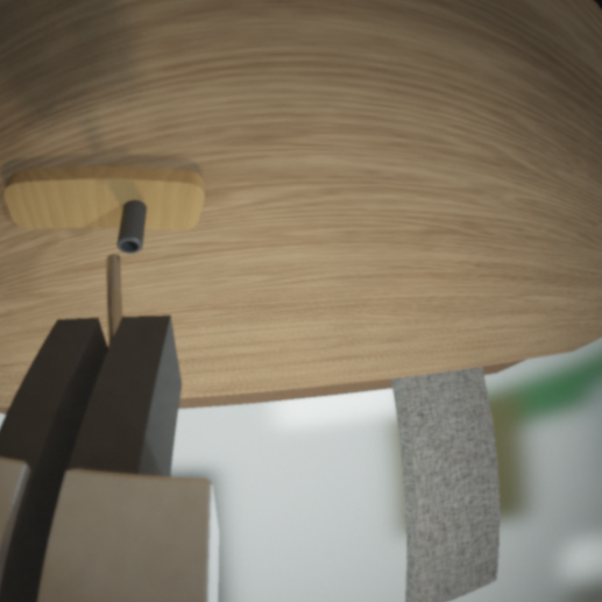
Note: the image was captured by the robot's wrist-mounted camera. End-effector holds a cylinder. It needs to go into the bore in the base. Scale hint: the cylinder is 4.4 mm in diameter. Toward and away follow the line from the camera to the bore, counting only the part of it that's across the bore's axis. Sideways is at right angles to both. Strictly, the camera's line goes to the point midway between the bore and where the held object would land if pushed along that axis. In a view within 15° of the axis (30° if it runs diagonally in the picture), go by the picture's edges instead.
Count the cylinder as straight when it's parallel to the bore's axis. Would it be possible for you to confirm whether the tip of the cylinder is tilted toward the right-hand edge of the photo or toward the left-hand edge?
It is tilted toward the left-hand edge.
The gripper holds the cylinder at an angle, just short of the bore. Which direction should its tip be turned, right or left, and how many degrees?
Right, 7 degrees
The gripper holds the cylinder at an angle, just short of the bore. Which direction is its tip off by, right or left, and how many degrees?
Left, 7 degrees
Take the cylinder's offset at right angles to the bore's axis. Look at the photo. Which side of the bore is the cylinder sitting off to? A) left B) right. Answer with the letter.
A
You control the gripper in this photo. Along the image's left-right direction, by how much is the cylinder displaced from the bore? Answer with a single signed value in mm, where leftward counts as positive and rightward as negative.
+4.5 mm
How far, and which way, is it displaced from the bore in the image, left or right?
4.5 mm left
